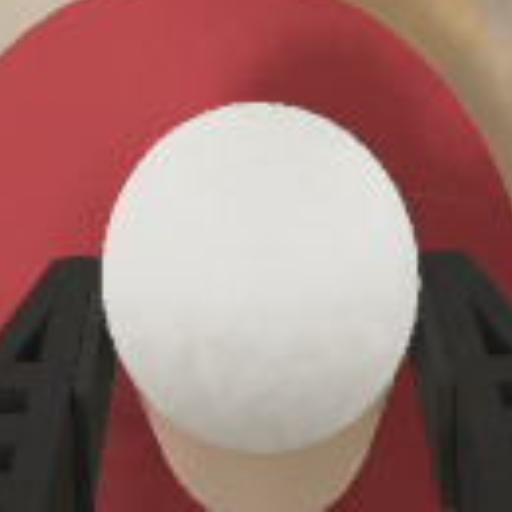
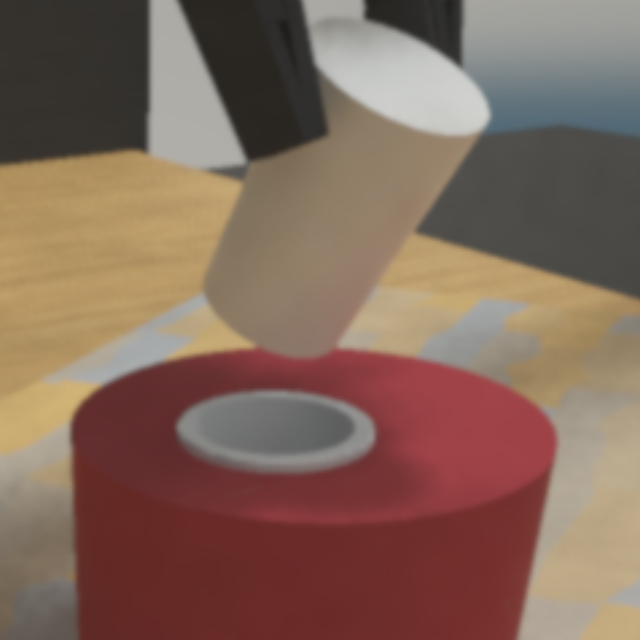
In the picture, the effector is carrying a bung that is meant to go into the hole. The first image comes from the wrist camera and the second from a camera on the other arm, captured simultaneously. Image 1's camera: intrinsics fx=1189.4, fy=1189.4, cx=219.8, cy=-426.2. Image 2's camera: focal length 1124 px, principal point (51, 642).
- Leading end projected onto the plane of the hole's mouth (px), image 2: (266, 416)
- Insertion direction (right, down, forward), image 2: [0.04, 0.85, 0.53]
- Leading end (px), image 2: (272, 305)
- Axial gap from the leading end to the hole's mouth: 2.06 cm
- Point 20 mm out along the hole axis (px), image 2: (281, 315)

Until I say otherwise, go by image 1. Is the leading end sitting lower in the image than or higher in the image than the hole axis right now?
Lower

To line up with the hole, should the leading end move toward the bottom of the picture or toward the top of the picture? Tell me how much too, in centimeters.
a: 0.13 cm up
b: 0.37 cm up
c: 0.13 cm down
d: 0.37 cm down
b
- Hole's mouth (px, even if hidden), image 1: (276, 306)
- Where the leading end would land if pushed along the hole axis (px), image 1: (262, 337)
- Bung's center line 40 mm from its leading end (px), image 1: (259, 270)

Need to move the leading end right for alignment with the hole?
Yes

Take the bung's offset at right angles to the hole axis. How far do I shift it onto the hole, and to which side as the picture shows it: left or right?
1.9 mm to the right

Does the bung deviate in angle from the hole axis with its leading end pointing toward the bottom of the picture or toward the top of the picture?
Down

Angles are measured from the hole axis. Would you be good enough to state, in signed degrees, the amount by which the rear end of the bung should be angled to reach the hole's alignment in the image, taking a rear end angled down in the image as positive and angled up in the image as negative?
+29°
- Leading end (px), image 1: (263, 386)
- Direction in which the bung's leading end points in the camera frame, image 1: [0.03, 0.74, 0.67]
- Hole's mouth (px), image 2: (274, 424)
